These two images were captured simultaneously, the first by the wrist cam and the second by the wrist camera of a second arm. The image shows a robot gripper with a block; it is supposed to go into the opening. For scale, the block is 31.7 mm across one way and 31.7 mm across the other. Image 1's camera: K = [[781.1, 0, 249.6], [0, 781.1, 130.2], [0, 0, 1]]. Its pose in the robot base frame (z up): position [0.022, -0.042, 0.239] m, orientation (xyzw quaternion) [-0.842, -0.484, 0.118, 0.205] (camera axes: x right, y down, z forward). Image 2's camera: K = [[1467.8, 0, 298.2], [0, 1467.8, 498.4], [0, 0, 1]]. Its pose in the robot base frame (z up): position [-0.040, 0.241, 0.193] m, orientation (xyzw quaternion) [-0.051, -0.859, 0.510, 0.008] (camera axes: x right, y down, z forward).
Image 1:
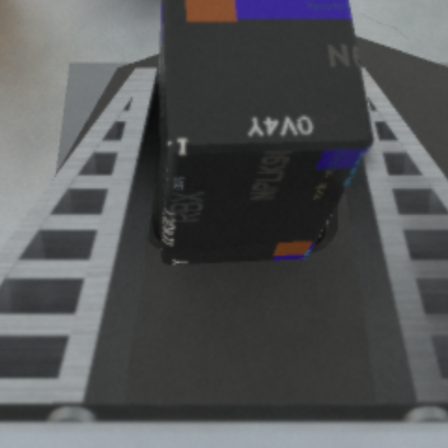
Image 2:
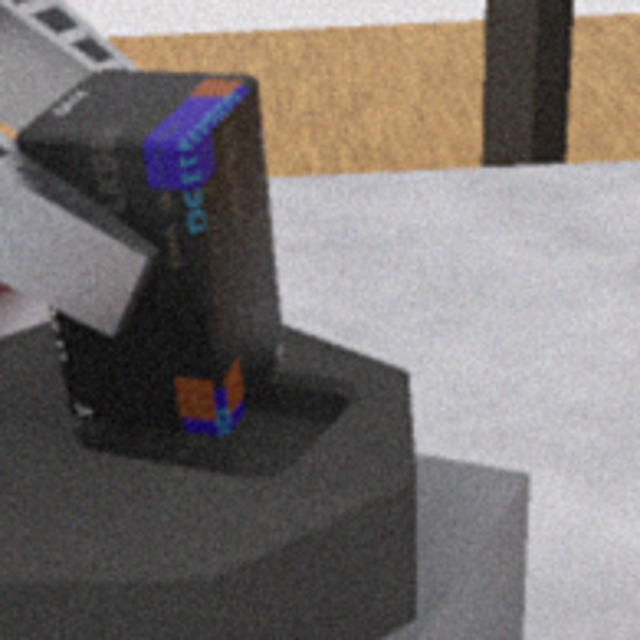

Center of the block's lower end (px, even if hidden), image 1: (230, 194)
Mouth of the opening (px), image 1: (240, 162)
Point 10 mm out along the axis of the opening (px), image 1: (240, 143)
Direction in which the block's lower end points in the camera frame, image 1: [-0.12, 0.46, 0.88]
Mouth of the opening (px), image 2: (220, 413)
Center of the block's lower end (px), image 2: (181, 386)
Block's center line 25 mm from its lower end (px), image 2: (163, 265)
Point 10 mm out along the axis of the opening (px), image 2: (216, 363)
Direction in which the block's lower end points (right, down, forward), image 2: [0.08, 0.81, 0.58]
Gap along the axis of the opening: 3.2 mm
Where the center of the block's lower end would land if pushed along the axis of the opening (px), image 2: (182, 401)
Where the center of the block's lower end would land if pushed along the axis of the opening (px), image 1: (231, 199)
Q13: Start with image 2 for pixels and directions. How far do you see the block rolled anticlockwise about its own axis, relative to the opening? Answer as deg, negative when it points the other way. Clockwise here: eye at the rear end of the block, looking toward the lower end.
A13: +5.1
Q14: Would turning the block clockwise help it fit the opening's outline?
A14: Yes.
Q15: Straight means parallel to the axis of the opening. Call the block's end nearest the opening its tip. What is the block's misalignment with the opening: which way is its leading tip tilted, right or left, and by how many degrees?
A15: Right, 3.1 degrees
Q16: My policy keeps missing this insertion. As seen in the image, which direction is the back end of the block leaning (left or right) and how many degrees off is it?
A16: Left, 3.1 degrees
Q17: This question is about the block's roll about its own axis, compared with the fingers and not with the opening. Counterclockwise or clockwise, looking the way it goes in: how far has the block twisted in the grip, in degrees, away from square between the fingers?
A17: counterclockwise, 5.1 degrees
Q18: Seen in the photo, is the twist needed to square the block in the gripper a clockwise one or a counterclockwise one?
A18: It's a clockwise twist.
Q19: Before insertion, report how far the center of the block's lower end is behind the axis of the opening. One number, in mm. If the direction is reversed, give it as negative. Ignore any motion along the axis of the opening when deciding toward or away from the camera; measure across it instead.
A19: +6.3
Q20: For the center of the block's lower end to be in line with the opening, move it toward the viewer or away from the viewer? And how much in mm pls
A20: Toward, 6.3 mm
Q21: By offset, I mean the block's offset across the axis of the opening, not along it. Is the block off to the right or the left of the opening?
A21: It's off to the left.
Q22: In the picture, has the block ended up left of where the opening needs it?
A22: Yes
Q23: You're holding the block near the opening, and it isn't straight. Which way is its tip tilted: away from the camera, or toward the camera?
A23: away
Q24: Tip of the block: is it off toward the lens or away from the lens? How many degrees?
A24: Away from the lens, 6.2°
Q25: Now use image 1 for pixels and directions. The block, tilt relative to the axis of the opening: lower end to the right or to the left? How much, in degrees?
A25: Left, 7.0°
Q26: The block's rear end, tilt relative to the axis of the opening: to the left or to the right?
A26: Right
